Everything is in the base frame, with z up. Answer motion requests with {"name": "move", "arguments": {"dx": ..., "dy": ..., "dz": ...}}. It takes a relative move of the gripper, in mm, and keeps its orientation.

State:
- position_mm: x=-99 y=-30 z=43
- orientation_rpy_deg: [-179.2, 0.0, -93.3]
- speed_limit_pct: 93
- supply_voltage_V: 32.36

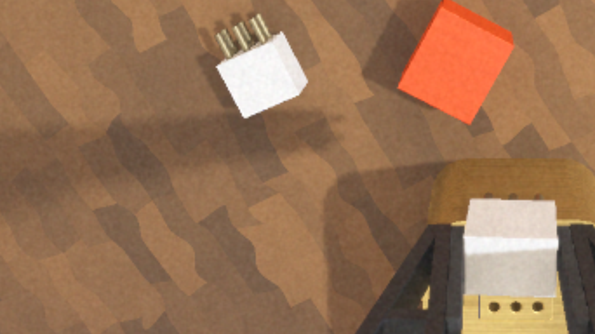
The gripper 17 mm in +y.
{"name": "move", "arguments": {"dx": 0, "dy": 17, "dz": 0}}
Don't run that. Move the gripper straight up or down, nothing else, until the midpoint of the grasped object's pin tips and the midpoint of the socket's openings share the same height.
{"name": "move", "arguments": {"dx": 0, "dy": 0, "dz": -17}}
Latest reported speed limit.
93%
